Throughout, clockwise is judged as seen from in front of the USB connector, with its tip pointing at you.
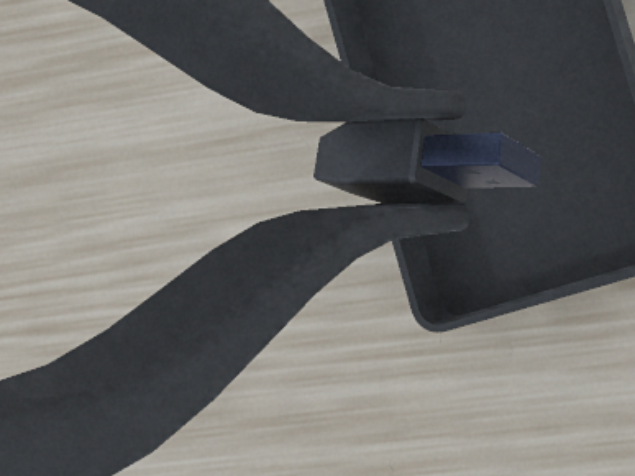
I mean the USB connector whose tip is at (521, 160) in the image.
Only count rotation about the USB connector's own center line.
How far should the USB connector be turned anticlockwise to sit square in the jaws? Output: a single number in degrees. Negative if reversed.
16
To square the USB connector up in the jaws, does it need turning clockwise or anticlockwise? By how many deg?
anticlockwise, 16°
